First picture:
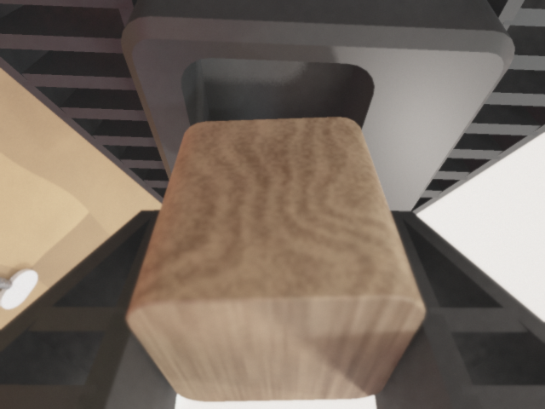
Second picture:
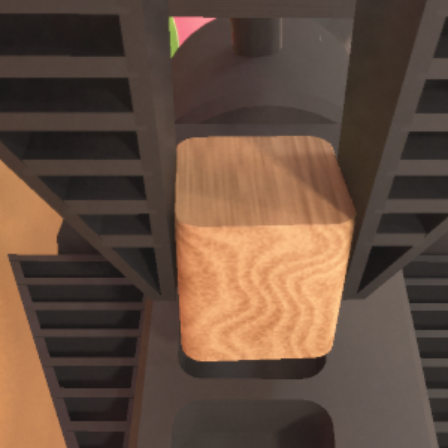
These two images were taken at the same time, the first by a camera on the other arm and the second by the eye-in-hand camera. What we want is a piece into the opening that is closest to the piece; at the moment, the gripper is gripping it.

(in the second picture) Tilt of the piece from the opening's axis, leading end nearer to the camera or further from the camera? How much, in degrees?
Nearer, 12.1°
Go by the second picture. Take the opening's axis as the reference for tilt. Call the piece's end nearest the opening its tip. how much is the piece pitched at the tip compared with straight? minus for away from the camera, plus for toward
+12.1°
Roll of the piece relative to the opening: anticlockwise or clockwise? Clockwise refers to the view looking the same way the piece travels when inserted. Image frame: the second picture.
Anticlockwise
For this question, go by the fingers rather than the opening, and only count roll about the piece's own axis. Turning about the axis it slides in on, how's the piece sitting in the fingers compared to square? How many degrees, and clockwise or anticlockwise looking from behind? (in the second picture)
2.2 degrees anticlockwise
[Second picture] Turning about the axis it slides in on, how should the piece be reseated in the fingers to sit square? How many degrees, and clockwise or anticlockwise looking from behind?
2.2 degrees clockwise
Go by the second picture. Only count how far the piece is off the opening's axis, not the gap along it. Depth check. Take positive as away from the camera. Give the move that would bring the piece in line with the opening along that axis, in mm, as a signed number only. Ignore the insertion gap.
+3
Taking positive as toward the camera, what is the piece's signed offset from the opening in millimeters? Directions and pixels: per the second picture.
+3 mm
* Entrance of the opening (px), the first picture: (275, 136)
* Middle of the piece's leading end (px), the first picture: (274, 189)
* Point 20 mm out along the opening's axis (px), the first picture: (272, 251)
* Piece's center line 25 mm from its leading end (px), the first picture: (277, 354)
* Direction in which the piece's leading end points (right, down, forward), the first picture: [-0.01, -0.70, 0.71]
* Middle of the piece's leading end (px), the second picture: (253, 306)
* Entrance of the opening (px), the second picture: (251, 314)
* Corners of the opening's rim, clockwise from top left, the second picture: (184, 259), (317, 259), (328, 379), (176, 378)
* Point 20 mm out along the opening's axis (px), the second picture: (253, 245)
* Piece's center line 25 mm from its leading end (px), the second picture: (259, 181)
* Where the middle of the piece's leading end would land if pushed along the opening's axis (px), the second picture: (252, 330)
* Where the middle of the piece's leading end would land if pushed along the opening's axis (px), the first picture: (275, 150)
